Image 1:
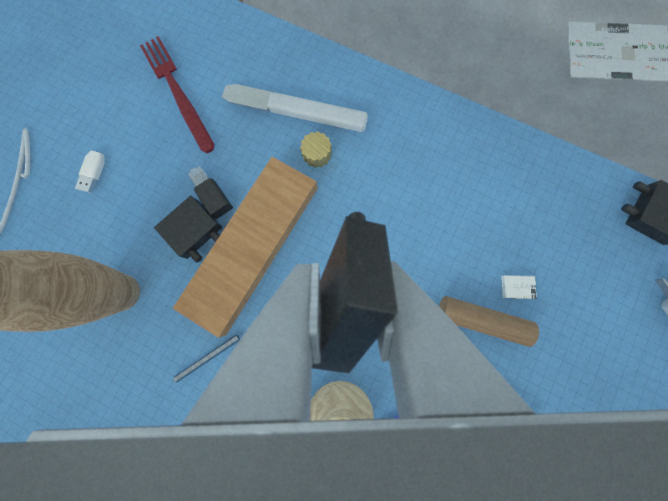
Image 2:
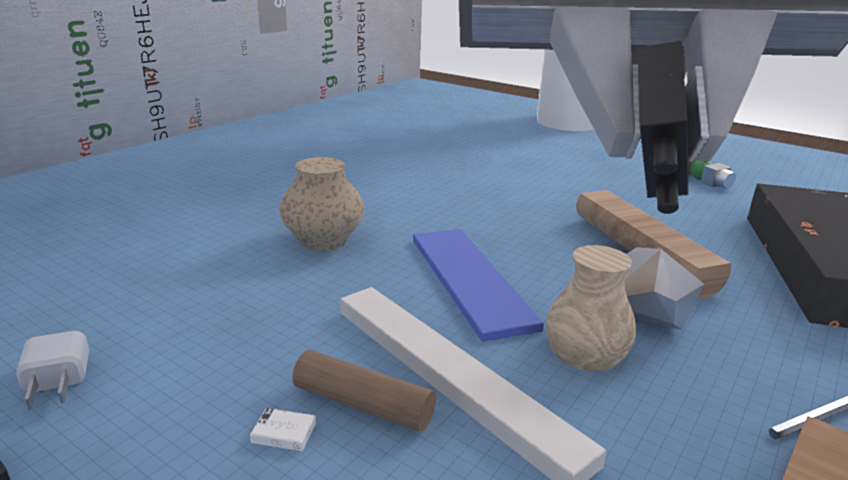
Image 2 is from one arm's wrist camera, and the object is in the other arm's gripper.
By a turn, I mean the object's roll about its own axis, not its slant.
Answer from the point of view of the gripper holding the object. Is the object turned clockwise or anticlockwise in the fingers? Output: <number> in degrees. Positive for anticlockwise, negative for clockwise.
-16.7
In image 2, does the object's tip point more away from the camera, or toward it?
Toward
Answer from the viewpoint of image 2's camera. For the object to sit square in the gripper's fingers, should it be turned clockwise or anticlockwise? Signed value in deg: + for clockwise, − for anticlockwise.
16.7
